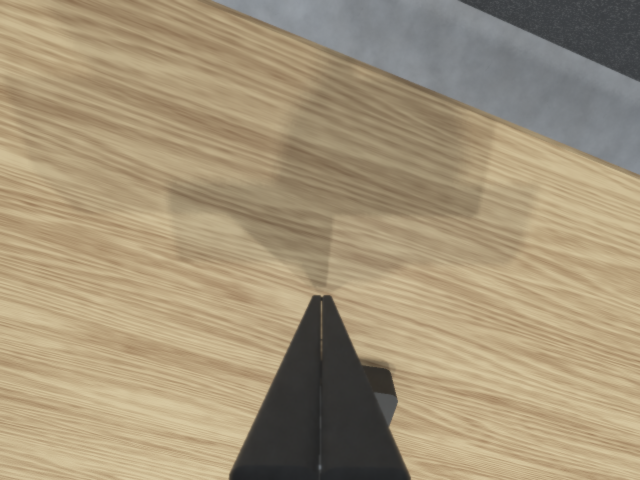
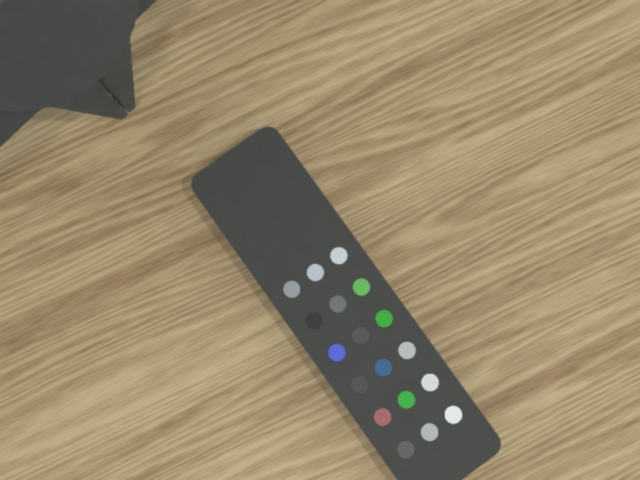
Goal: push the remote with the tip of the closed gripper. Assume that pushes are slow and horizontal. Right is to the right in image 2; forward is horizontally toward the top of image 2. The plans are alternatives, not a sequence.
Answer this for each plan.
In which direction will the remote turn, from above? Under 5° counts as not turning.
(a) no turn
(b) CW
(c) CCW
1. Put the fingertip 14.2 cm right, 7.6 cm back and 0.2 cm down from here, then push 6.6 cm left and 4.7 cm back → b
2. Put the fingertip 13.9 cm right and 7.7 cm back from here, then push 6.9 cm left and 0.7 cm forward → c
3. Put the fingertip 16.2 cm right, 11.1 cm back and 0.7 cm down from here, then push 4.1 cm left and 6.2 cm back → b
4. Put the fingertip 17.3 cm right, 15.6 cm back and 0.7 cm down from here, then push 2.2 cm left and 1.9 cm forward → a
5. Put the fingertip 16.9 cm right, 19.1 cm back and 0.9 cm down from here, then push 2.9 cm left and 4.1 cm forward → a
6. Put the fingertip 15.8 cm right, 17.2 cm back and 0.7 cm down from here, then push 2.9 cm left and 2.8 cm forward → a
